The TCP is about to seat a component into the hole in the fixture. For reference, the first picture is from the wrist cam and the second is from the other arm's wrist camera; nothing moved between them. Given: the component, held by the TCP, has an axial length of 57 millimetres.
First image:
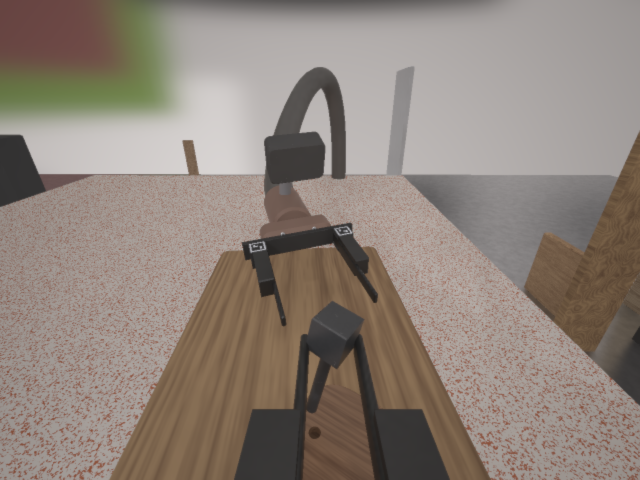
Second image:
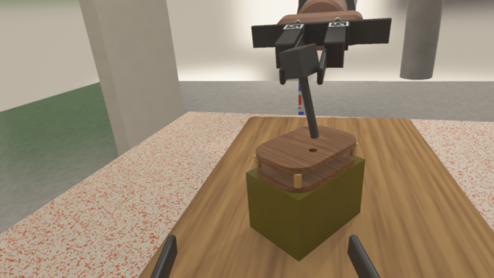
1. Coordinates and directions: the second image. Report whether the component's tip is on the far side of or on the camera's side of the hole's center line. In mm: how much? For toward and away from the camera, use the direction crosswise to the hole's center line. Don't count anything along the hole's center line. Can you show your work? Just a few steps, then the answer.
The second image: tip at (315, 137), hole at (313, 150)
The first image: tip at (311, 408), hole at (314, 432)
Let g be the gap along the axis, d the offset away from the second image's camera, and s the offset to the right in the second image
s ≈ 1.2 mm
In the second image it looks 8.4 mm out along the axis: 0.9 g + 0.43 d = 8.4
In the first image it looks 10.0 mm out along the axis: 0.51 g - 0.86 d - 0.05 s = 10.0
Solving: g = 11.6 mm, d = -4.8 mm
Final answer: camera's side, 4.8 mm
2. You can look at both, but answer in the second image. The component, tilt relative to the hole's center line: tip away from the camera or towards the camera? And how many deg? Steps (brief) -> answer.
If it were straight, the component would be seen about 67° from end-on
It's seen about 69° from end-on
Its tail end leans 69 - 67 = 2° away from the camera, so its tip points towards the camera
Final answer: towards, 2°
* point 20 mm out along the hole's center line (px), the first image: (314, 405)
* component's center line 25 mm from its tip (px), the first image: (322, 373)
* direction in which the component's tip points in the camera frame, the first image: [-0.20, 0.87, 0.44]
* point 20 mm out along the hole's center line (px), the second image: (313, 122)
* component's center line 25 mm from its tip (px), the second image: (307, 100)
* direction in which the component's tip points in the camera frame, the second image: [0.25, 0.92, 0.31]
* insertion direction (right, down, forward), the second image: [0.06, 0.92, 0.39]
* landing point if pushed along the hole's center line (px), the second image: (314, 153)
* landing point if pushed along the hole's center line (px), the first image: (311, 422)
